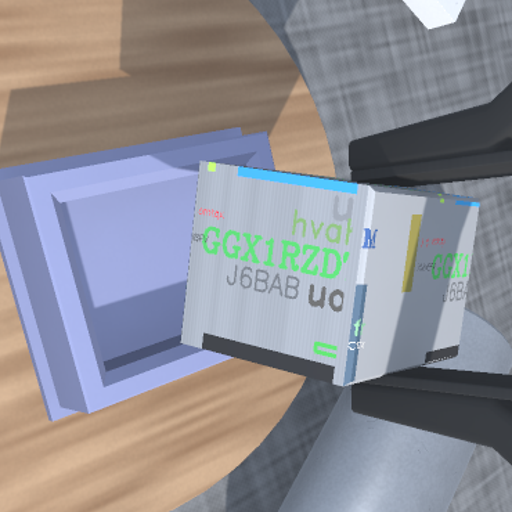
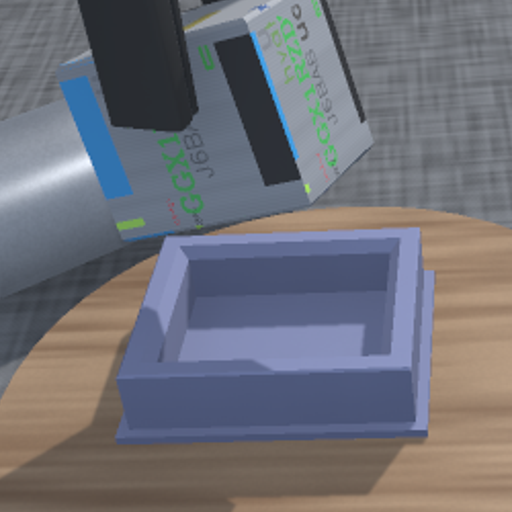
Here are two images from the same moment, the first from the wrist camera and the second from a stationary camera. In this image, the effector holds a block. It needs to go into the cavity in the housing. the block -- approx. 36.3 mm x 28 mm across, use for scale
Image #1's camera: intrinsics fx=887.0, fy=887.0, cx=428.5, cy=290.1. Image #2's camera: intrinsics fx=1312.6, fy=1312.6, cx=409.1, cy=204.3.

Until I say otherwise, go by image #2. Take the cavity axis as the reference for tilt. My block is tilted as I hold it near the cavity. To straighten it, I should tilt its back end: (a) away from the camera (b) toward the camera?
b
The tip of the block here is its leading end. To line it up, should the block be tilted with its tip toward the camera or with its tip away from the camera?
Tilt it 17° with its tip away from the camera.
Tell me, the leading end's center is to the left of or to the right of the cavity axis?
Left
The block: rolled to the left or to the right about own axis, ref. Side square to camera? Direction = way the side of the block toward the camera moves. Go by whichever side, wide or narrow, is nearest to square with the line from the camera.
Left
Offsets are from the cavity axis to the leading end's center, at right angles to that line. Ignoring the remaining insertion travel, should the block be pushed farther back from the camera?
Yes.
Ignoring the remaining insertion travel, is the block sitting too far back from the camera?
No.
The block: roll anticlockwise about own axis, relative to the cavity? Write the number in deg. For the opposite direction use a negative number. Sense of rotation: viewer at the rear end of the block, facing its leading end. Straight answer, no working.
-15
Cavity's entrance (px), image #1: (185, 261)
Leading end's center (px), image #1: (261, 251)
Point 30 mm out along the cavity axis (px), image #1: (281, 257)
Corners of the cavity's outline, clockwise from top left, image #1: (65, 202), (251, 162), (285, 309), (111, 372)
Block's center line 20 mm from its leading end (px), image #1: (360, 271)
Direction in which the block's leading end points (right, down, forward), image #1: [-0.88, -0.18, 0.44]
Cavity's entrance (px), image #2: (277, 296)
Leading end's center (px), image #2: (252, 193)
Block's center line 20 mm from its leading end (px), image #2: (211, 84)
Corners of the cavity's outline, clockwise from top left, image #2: (187, 251), (389, 244), (379, 347), (154, 354)
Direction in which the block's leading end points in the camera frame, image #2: [0.30, 0.91, 0.29]
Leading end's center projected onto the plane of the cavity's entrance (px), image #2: (270, 300)
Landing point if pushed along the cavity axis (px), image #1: (190, 254)
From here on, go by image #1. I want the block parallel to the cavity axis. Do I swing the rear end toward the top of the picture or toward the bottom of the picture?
Up
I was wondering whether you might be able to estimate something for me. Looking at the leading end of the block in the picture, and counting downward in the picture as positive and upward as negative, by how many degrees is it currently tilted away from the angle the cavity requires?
-11°
